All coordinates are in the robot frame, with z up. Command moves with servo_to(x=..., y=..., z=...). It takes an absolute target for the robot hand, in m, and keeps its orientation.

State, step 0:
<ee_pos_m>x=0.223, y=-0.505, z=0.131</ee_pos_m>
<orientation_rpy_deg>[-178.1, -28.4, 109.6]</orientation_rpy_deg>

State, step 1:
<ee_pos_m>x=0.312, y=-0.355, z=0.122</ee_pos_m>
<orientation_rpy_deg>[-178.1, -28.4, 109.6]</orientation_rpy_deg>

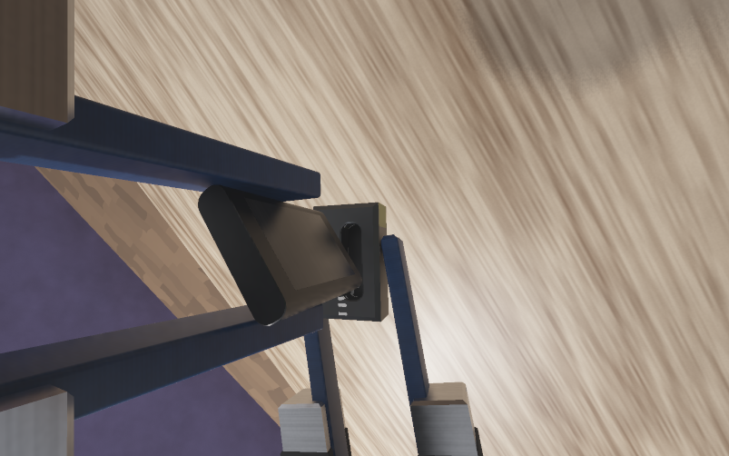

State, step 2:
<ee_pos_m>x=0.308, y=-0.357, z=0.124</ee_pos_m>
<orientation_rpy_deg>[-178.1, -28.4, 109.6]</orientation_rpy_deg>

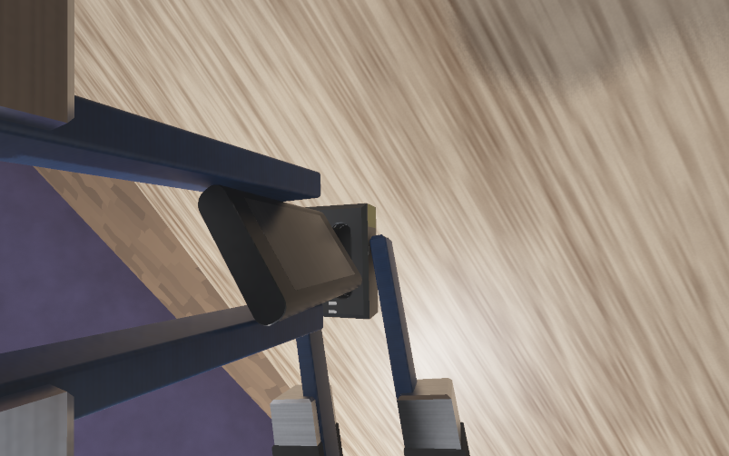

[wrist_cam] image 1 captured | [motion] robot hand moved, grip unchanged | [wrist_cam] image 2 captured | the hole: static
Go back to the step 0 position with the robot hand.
servo_to(x=0.223, y=-0.505, z=0.131)
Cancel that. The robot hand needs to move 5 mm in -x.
servo_to(x=0.303, y=-0.357, z=0.124)
